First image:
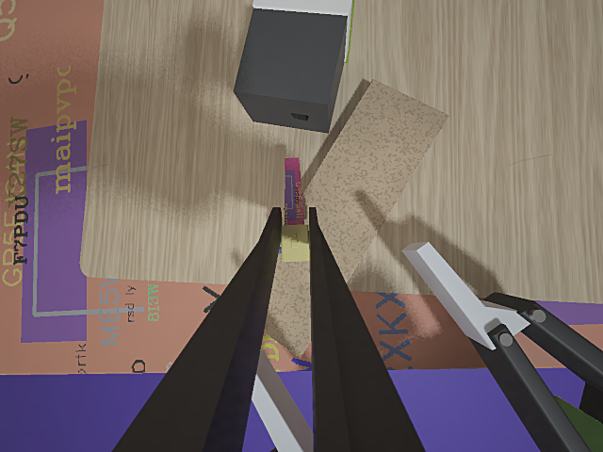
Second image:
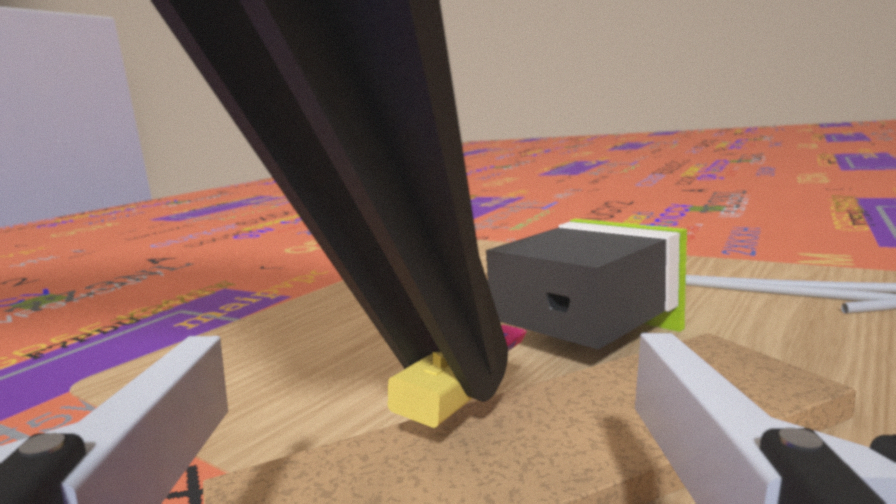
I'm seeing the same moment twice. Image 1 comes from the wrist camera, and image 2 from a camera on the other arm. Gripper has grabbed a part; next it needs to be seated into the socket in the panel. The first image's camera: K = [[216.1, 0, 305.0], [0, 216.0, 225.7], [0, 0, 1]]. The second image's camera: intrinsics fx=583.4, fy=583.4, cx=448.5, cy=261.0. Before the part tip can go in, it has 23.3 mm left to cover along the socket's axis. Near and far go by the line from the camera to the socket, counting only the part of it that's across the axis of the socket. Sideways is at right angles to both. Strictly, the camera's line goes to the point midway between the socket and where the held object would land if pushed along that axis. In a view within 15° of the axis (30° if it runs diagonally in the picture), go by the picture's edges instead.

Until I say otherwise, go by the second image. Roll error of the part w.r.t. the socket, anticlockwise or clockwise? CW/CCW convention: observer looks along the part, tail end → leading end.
clockwise
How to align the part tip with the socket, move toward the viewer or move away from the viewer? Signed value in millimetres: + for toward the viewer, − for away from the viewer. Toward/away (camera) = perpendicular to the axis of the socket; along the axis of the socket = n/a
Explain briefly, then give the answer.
The second image: leading end at (514, 333), socket at (558, 303)
The first image: leading end at (292, 159), socket at (300, 117)
Let g be the gap along the axis, d the offset away from the second image's camera, and s the offset downward in the second image
s ≈ 3.1 mm
In the second image it looks 16.9 mm out along the axis: 0.66 g + 0.75 d - 0.01 s = 16.9
In the first image it looks 0.9 mm across the axis (right is positive): -0.7 d + 0.72 s = 0.9
Solving: g = 23.5 mm, d = 1.9 mm
Final answer: 1.9
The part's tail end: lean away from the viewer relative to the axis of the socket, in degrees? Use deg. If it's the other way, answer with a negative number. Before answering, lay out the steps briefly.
If it were straight, the part would be seen about 46° from end-on
It's seen about 31° from end-on
Its tail end leans 46 - 31 = 15° toward the viewer, so its leading end points away from the viewer
Final answer: -15
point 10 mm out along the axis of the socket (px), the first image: (296, 134)
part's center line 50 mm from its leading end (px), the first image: (295, 245)
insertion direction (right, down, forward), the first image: [0.22, -0.98, 0.04]
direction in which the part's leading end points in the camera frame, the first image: [-0.05, -0.99, 0.15]
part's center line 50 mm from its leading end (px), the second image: (431, 389)
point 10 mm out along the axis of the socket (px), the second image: (540, 311)
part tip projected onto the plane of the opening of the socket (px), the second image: (558, 313)
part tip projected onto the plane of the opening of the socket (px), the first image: (301, 121)
